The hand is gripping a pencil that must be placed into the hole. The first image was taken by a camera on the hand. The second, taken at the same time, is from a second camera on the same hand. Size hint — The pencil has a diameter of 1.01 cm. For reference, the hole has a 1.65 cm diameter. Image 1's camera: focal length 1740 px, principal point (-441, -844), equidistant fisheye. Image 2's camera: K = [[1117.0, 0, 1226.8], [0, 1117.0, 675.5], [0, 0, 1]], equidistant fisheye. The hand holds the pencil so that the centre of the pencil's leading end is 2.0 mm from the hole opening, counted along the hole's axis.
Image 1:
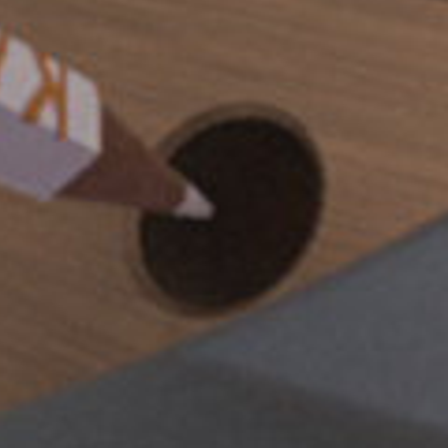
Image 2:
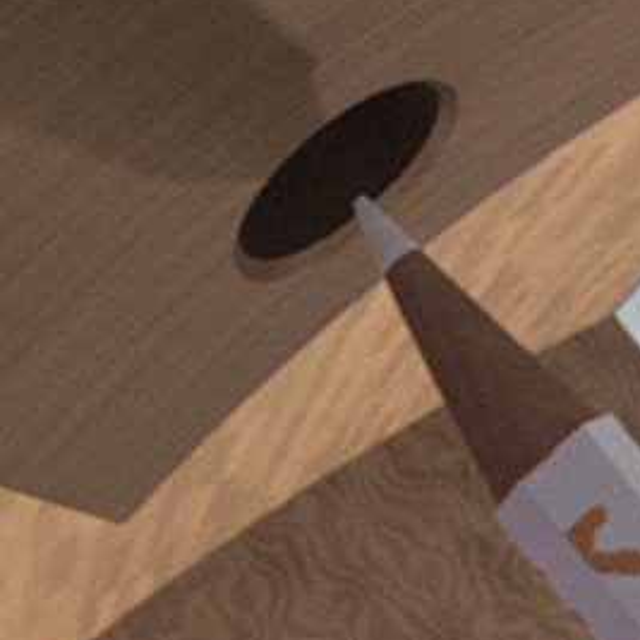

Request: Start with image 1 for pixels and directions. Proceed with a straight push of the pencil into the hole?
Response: Yes. It's lined up and straight, so push it straight in.
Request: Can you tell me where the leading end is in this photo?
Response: (206, 211)
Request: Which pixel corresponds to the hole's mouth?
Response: (220, 209)
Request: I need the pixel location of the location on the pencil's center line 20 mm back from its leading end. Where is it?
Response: (70, 145)
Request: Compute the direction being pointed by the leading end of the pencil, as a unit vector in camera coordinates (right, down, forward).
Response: [0.71, 0.62, 0.33]
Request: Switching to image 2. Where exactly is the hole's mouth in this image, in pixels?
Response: (347, 182)
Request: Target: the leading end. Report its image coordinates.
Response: (359, 201)
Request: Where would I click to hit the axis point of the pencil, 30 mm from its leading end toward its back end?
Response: (619, 547)
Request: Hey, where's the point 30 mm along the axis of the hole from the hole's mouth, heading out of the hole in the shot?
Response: (600, 523)
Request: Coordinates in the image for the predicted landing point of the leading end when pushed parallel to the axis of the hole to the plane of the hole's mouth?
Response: (344, 180)
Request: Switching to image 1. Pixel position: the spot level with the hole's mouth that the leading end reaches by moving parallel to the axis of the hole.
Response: (218, 216)
